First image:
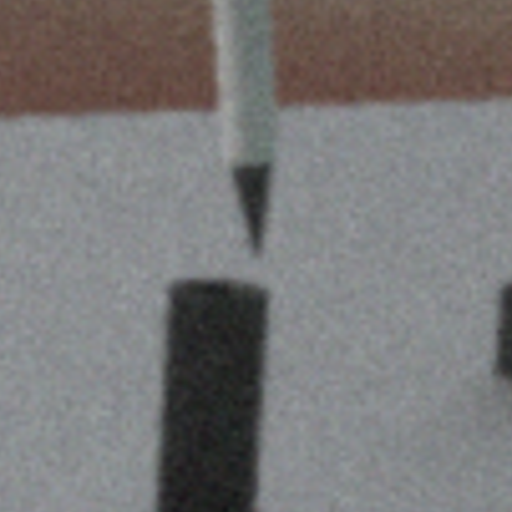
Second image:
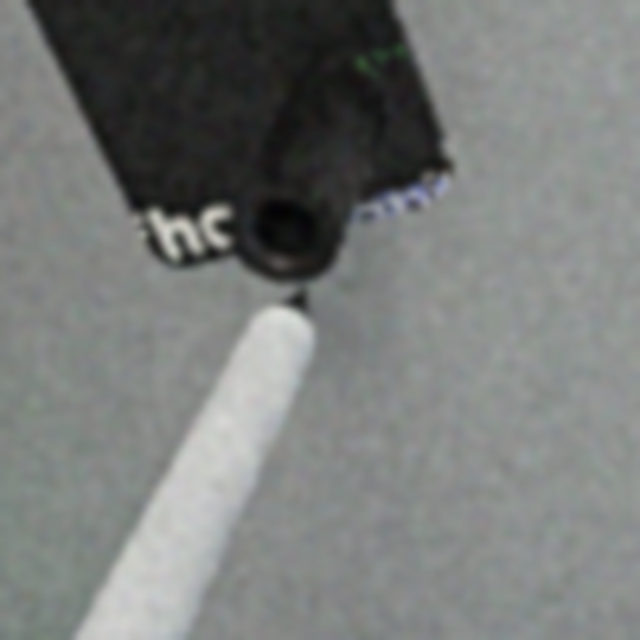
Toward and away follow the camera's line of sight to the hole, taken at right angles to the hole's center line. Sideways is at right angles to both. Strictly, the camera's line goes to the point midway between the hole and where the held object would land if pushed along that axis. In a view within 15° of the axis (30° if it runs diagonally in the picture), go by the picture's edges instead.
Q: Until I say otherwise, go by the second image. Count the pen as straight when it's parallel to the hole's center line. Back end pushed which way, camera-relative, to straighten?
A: Away from the camera.
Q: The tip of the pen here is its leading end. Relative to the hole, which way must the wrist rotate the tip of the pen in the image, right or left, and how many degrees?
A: Left, 2.8 degrees
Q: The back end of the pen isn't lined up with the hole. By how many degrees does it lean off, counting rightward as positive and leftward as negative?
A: -2.8°
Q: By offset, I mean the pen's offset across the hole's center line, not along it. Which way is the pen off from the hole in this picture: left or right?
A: right
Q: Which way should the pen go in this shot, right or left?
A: It should go left.
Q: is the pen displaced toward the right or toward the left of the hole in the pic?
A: toward the right
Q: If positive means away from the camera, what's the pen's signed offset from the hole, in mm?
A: +5 mm
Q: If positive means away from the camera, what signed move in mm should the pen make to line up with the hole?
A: -5 mm
